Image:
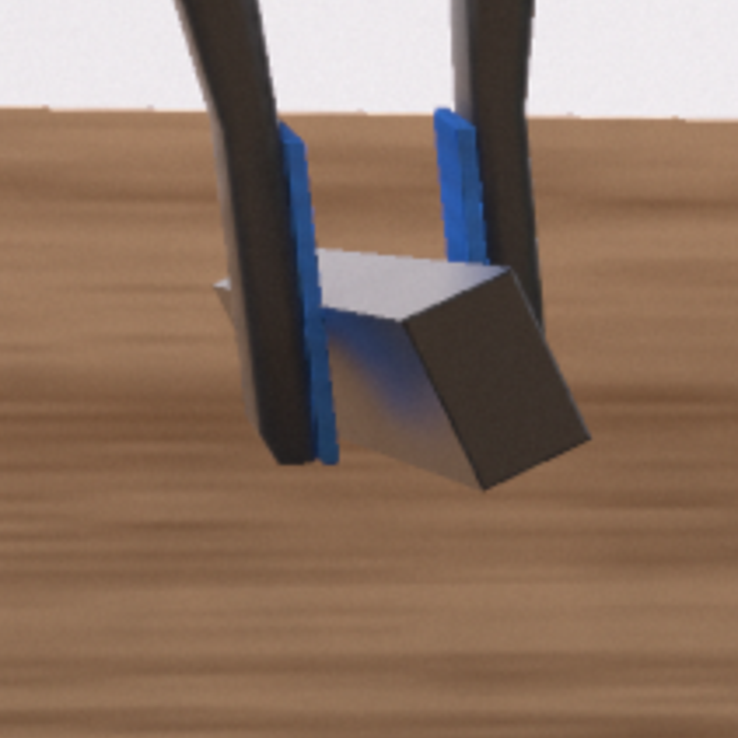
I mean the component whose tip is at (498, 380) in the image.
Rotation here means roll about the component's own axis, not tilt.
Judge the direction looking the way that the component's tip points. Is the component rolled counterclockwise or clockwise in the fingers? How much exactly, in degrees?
Clockwise, 19°
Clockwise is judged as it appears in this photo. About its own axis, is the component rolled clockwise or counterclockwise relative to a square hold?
Counterclockwise
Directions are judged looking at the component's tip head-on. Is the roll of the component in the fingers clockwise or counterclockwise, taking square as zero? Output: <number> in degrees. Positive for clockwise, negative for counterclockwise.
-19
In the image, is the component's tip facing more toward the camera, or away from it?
Toward
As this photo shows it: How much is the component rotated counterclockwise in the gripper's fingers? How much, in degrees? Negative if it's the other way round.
19
